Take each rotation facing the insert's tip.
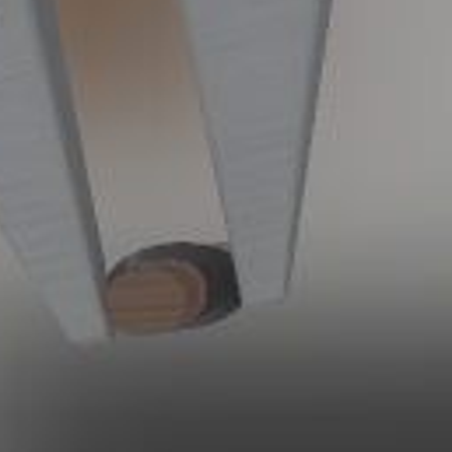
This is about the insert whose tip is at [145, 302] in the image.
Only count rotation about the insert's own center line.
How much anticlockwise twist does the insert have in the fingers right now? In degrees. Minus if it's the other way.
-9
